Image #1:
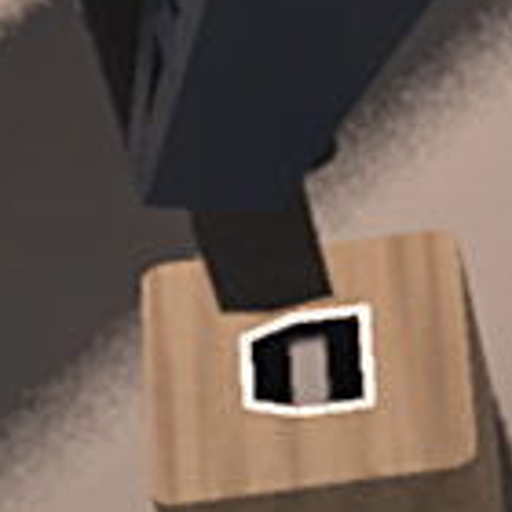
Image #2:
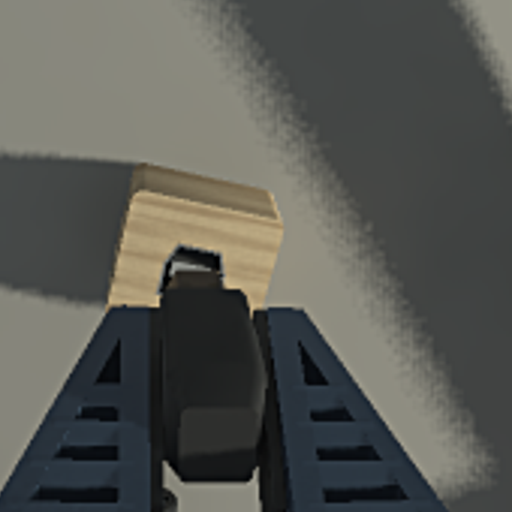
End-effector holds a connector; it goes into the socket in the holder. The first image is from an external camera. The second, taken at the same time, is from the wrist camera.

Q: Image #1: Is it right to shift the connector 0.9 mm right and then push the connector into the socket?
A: No. Roll the connector 11.1° clockwise, as seen from its back end. Then make that move, and push it straight in.
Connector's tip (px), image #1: (266, 273)
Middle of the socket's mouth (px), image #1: (307, 363)
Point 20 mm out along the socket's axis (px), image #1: (246, 148)
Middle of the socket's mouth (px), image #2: (193, 274)
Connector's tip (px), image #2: (196, 293)
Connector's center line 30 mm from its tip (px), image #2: (211, 405)
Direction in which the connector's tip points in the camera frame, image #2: [-0.07, -0.35, 0.93]
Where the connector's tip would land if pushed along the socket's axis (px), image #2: (193, 268)
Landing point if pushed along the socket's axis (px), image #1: (293, 367)
